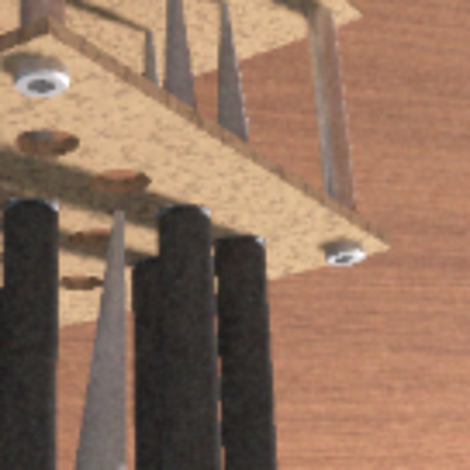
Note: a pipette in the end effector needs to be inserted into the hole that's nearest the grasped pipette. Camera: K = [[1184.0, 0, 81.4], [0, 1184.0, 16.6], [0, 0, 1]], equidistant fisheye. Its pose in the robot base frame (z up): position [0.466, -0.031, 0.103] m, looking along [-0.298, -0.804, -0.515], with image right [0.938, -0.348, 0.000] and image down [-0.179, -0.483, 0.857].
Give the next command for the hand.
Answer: Swing the pipette's tail end 5° right, pivoting on its leading end. Move the pipette 4.6 mm to the near side. Then slide it straight in.

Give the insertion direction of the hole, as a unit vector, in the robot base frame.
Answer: [0.00, 0.00, -1.00]

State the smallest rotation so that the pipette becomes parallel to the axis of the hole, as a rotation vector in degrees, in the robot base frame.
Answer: [0, 5, 0]

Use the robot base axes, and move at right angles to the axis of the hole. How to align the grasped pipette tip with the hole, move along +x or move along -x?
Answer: +x

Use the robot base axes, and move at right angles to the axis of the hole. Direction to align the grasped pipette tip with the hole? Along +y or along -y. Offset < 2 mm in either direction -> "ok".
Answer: +y
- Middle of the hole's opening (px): (120, 181)
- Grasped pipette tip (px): (119, 213)
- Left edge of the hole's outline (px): (89, 182)
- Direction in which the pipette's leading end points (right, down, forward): [0.08, -0.87, 0.49]
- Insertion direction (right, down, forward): [0.00, -0.86, 0.51]
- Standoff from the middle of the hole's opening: 2.5 mm
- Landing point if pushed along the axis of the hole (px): (118, 195)
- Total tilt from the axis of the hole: 5°
